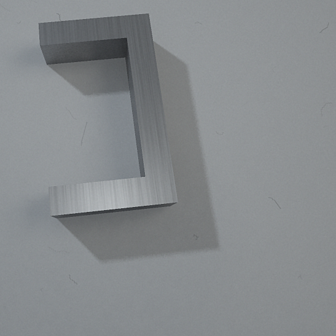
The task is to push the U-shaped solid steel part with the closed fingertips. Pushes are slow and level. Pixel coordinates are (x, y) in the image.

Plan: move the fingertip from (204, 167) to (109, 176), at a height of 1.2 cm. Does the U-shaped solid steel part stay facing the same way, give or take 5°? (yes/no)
no
